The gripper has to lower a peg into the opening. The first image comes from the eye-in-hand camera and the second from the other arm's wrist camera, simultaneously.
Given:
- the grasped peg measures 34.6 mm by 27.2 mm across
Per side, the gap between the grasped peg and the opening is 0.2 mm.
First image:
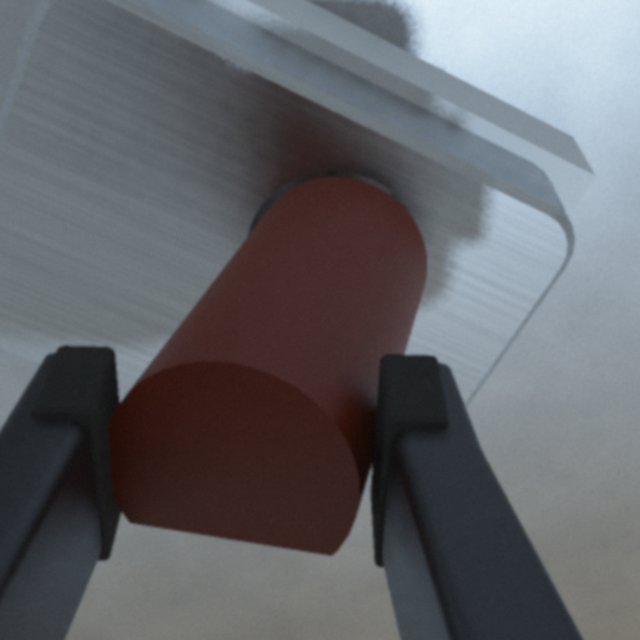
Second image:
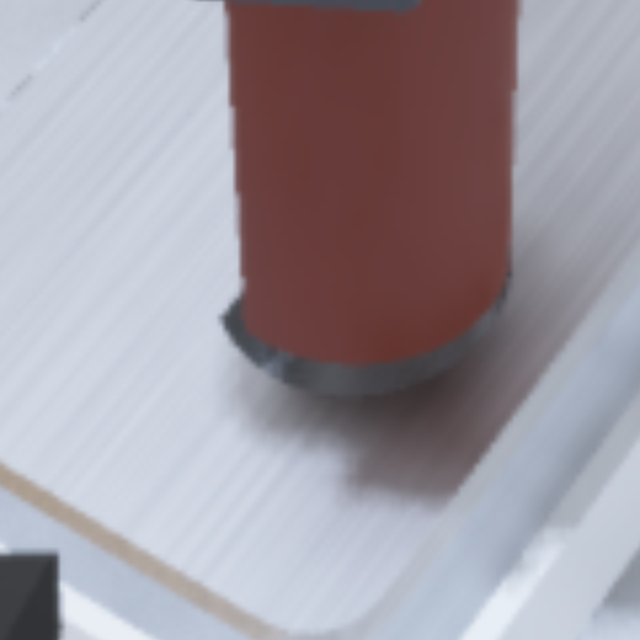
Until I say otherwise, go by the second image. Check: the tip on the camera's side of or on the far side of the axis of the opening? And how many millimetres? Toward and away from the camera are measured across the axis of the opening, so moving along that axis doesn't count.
1.3 mm to the camera's side

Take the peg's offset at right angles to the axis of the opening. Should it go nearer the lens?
No

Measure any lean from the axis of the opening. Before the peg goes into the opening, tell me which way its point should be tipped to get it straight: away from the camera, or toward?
Away

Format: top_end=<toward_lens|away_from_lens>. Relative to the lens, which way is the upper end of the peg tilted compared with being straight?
top_end=away_from_lens

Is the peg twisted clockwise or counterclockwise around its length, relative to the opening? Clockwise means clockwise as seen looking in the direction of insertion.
Counterclockwise
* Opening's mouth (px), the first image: [333, 253]
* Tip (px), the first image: [339, 262]
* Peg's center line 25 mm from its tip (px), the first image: [313, 314]
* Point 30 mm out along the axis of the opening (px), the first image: [334, 329]
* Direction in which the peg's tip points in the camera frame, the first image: [0.20, -0.45, 0.87]
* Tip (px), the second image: [357, 251]
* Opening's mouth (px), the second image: [361, 265]
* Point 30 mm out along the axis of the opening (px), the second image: [323, 111]
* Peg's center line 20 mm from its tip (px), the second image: [355, 122]
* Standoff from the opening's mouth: 4.9 mm
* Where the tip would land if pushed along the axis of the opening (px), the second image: [363, 275]
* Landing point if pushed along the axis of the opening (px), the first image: [339, 251]
